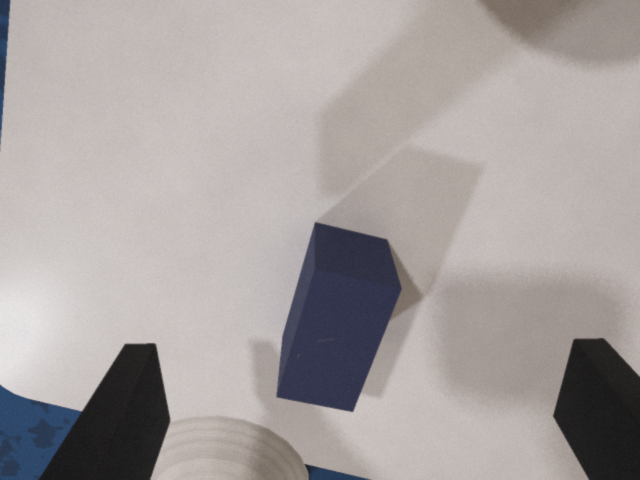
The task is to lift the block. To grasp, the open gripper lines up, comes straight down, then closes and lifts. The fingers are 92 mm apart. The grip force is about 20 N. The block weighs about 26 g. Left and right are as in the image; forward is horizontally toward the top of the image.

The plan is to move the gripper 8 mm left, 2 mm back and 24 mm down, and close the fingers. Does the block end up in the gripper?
Yes.
